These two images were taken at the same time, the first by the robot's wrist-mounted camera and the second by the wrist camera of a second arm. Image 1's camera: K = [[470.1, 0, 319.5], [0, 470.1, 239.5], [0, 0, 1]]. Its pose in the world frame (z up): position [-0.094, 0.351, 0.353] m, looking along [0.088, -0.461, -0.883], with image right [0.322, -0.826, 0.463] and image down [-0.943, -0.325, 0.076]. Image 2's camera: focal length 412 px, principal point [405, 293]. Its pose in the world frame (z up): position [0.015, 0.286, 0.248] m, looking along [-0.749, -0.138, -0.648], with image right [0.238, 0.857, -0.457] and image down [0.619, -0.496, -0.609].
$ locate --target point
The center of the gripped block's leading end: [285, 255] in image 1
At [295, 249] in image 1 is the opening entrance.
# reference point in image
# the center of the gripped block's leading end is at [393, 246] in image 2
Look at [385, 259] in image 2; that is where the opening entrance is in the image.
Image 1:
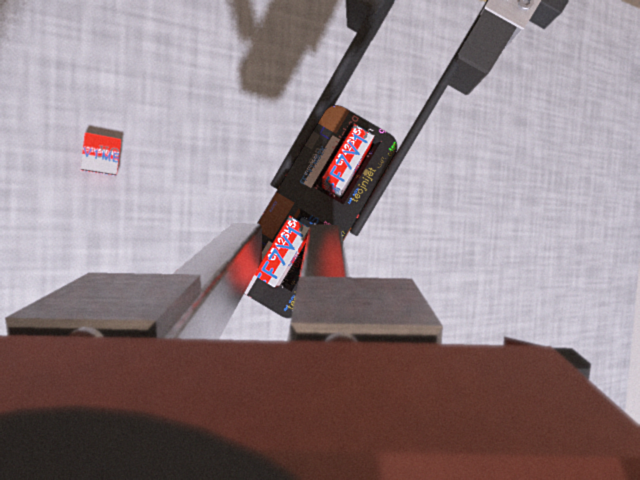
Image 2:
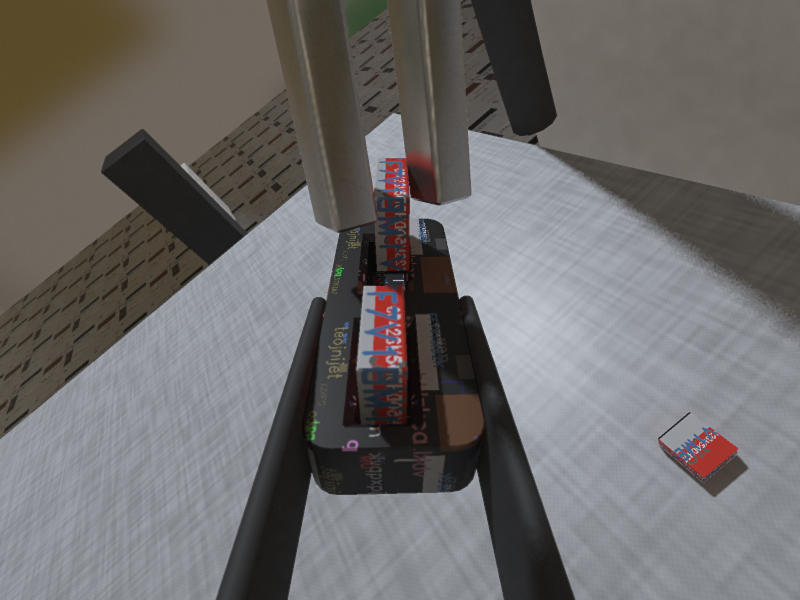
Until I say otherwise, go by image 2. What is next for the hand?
Swing the gripped block's back end 3° away from the viewer, pivoting on its leading end. Move the gripped block 2.3 mm to the left and 4.0 mm toward the viewer. Then guide it straight in.
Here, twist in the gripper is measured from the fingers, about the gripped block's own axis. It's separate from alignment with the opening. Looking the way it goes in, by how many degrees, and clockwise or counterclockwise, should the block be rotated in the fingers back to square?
It should be rotated 30° counterclockwise back to square.
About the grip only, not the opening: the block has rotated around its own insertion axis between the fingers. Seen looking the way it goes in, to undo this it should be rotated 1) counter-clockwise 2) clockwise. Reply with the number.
1
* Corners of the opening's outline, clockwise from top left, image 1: [300, 214], [324, 228], [289, 285], [266, 271]
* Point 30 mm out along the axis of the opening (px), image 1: [290, 246]
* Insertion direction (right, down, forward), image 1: [0.01, 0.06, 1.00]
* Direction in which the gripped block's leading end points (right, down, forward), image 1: [-0.02, 0.09, 1.00]
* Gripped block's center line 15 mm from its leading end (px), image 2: [392, 201]
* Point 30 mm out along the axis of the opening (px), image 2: [383, 158]
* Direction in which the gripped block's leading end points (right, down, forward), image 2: [0.00, 0.77, 0.64]
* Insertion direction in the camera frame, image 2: [-0.01, 0.79, 0.61]
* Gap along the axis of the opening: 1.8 mm
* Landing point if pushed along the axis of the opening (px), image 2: [393, 252]
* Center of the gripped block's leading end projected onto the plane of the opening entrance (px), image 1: [285, 255]
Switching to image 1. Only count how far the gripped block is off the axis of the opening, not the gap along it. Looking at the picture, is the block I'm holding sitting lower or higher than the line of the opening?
lower
